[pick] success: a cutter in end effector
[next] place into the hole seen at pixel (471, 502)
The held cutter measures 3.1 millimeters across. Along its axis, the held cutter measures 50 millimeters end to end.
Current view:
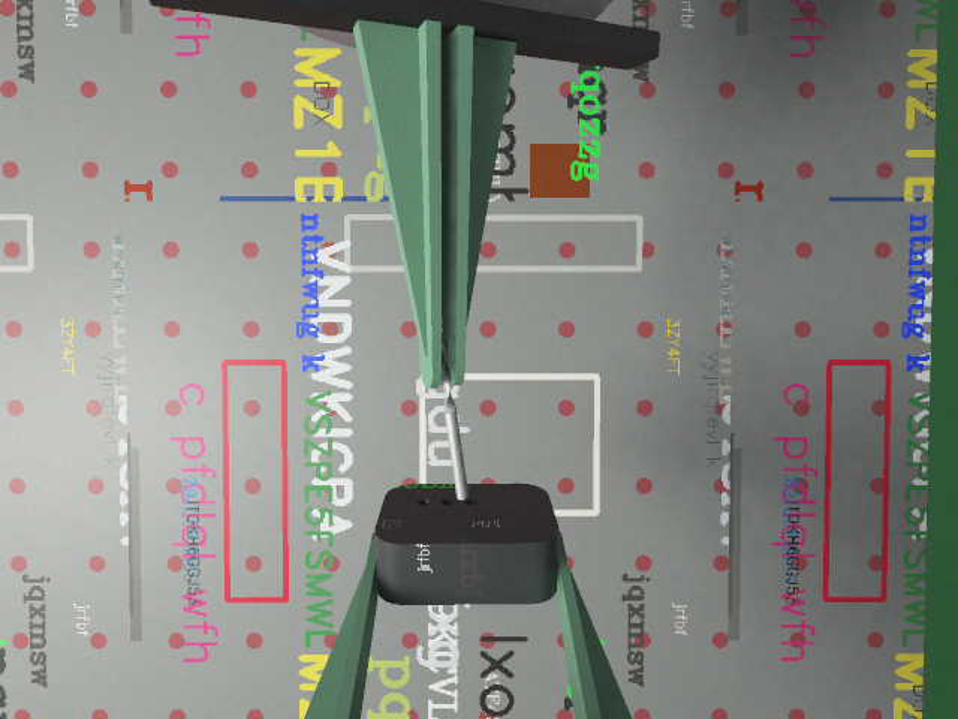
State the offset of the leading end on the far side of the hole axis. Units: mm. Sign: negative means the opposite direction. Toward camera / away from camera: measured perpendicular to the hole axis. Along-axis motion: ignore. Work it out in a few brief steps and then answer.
Leading end at [463, 497], hole at [471, 502]
Gap along the axis ≈ 5.3 mm
Pushed straight in, it lands at [463, 517]
Its miss has a component of 15.3 px towards the camera
Scale that way ≈ 1.91 px/mm
Offset = 15.3 / 1.91 = 8.0 mm
Answer: -8.0
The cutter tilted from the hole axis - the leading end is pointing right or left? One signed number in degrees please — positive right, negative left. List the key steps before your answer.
Leading end at [463, 497]
30 mm back along its center line: [446, 381]
If it were straight, that would be at [462, 382]
The difference has a component of 16.4 px left
At about 4.17 px/mm, that's 16.4 / 4.17 = 3.9 mm
Its tail end leans asin(3.9 / 30) = 7° that way, so its leading end points right
Answer: 7
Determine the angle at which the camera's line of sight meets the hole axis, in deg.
62 degrees
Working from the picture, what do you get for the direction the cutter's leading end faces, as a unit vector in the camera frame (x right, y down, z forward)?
[0.13, 0.98, 0.16]
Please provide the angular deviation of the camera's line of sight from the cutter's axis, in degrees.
66 degrees
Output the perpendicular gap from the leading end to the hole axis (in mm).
8.3 mm
